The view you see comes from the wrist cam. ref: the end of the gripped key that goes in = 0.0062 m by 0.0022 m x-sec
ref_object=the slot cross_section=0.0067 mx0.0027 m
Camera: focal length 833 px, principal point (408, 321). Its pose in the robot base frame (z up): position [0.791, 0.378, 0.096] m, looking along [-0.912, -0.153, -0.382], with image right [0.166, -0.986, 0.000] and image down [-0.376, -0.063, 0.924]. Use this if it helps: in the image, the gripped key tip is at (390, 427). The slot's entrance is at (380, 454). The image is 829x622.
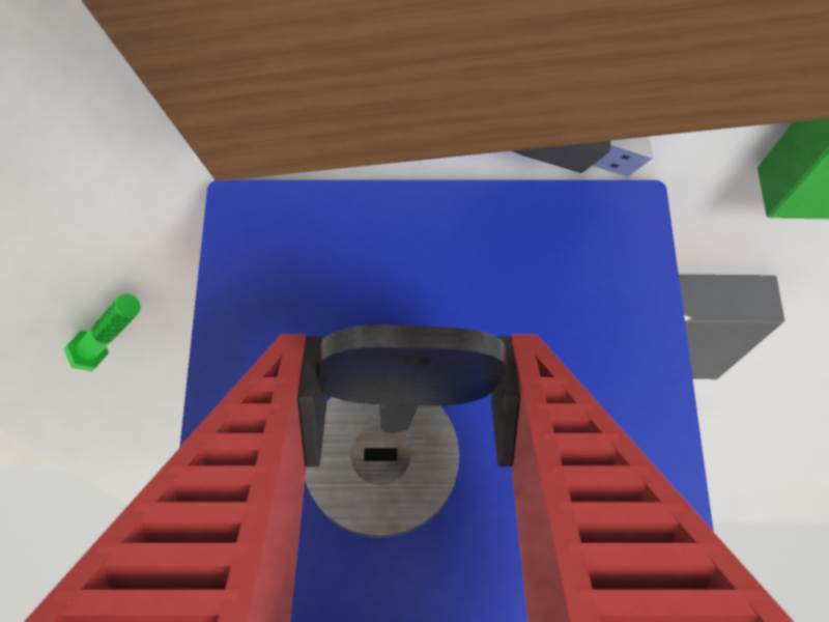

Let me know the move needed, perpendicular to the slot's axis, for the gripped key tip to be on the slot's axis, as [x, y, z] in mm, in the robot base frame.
[-0.4, 2.1, 2.4]
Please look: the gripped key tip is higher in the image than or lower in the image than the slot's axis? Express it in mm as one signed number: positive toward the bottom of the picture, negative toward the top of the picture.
-2.4
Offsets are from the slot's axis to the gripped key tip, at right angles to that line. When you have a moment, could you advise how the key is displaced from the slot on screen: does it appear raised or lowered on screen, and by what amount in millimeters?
Raised, 2.4 mm
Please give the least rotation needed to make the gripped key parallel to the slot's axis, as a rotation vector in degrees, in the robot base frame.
[0, 0, 6]
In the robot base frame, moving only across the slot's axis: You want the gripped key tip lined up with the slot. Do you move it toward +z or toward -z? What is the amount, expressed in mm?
2.4 mm +z
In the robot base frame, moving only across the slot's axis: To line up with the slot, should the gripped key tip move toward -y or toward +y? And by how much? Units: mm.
2.1 mm +y
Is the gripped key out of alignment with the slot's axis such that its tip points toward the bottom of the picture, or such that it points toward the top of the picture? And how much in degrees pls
0°
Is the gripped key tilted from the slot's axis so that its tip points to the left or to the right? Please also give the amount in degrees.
6° left
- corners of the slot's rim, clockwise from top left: (364, 448), (397, 448), (397, 461), (363, 461)
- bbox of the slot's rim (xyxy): [363, 448, 397, 461]
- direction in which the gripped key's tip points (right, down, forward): [-0.11, 0.38, 0.92]
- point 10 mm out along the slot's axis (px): (378, 442)
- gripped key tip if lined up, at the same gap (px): (378, 439)
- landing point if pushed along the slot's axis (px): (391, 443)
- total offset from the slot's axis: 3.2 mm
